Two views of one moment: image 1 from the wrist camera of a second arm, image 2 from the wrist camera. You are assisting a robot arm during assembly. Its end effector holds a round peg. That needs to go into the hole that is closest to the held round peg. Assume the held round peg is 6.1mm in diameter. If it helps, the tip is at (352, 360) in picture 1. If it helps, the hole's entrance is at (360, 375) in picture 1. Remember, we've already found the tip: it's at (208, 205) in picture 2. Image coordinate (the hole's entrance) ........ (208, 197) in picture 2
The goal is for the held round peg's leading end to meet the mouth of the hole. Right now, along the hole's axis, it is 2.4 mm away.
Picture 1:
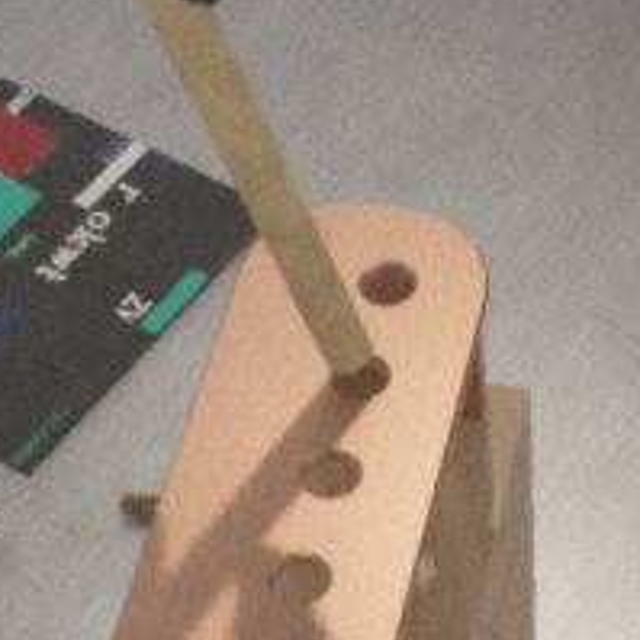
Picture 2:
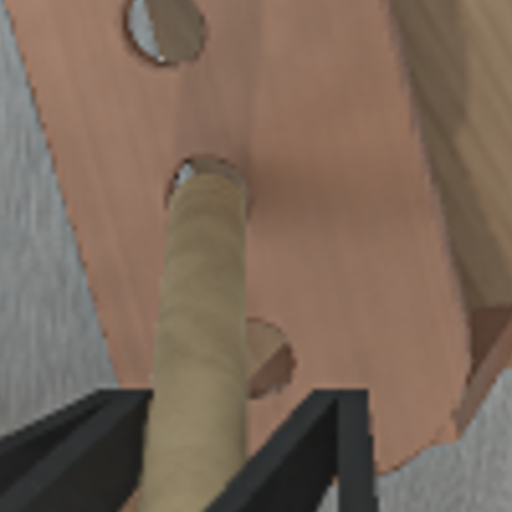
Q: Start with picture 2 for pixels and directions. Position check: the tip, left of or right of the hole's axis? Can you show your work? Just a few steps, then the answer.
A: Tip at (208, 205), hole at (208, 197)
Gap along the axis ≈ 2.4 mm
Pushed straight in, it lands at (217, 198)
Its miss has a component of 9.0 px right
Scale that way ≈ 11.68 px/mm
Offset = 9.0 / 11.68 = 0.8 mm
=> Right
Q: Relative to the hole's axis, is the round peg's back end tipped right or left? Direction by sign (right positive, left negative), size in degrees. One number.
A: 18
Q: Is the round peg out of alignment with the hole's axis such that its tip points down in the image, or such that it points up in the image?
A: Up
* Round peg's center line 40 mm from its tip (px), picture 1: (205, 62)
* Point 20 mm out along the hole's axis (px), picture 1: (342, 251)
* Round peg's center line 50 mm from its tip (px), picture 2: (197, 425)
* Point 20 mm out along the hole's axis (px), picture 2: (120, 266)
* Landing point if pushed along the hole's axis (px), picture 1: (354, 374)
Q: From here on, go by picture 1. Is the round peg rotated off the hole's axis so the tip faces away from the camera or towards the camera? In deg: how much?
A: Towards, 10 degrees
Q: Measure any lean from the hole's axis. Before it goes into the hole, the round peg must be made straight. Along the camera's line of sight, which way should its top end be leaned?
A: Toward the camera
